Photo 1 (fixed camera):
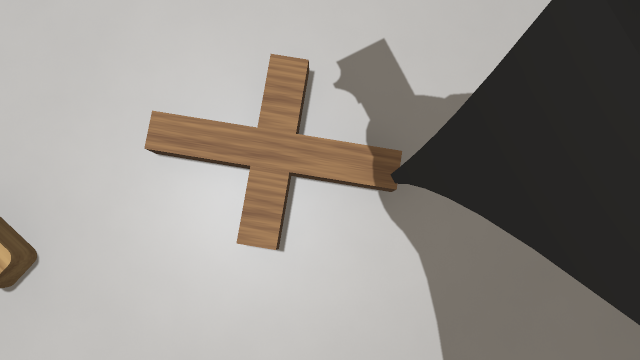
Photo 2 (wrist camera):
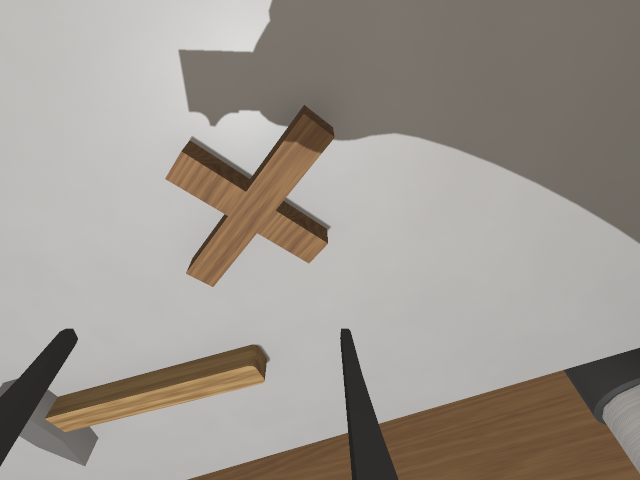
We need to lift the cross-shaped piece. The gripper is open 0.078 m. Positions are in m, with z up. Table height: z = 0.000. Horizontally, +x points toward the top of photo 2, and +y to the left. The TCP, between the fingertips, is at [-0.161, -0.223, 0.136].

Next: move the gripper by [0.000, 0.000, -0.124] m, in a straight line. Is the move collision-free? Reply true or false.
false

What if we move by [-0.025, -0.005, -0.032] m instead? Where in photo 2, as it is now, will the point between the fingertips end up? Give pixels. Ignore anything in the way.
[250, 313]

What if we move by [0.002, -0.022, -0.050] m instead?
[291, 233]

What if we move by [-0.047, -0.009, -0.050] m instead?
[267, 318]

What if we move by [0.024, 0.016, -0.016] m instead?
[153, 237]

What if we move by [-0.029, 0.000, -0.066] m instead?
[249, 269]

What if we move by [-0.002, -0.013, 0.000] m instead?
[254, 336]
